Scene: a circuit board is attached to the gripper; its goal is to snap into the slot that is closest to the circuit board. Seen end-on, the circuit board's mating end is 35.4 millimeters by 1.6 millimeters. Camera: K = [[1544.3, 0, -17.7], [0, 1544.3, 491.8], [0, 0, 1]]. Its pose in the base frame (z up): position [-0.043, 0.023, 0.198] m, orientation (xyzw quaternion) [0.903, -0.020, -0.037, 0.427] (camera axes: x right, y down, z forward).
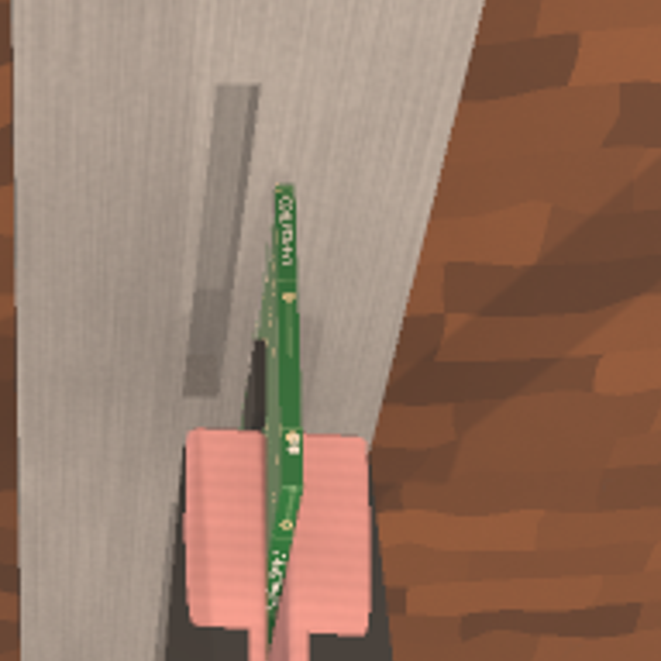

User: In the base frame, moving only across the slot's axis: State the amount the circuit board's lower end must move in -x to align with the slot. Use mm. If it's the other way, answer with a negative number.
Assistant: 4.4

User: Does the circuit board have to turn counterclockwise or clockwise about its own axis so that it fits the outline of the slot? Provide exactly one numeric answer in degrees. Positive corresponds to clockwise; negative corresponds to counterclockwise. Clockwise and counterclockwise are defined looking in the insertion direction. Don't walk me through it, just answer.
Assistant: 0.7
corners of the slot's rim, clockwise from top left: x=216, y=84, x=260, y=84, x=218, y=397, x=182, y=397

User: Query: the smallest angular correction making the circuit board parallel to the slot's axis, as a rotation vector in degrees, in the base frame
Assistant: [-3, 3, 0]
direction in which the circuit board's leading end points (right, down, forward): [0.10, -0.80, 0.59]

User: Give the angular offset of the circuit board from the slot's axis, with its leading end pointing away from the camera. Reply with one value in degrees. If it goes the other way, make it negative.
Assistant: -2.2

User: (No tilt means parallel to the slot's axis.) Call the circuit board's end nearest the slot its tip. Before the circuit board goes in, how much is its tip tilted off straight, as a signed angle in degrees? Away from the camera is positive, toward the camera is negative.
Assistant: -2.2°

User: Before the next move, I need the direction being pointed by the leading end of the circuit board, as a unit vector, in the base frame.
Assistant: [0.05, 0.04, -1.00]
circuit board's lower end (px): x=263, y=326

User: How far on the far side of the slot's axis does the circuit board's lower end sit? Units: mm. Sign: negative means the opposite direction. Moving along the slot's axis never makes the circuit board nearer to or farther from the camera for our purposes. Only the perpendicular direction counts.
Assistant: 7.2

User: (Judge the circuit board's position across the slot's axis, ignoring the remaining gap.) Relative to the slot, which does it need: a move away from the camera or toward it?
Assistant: toward
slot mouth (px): x=217, y=257
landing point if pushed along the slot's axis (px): x=261, y=310

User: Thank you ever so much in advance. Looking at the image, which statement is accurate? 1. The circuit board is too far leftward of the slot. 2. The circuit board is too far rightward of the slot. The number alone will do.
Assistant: 2

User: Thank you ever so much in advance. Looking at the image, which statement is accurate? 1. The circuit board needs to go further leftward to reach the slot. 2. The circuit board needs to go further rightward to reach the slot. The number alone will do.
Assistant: 1

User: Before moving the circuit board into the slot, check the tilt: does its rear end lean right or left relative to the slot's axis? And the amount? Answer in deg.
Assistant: 3.3° left

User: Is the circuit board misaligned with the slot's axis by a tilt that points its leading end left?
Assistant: no
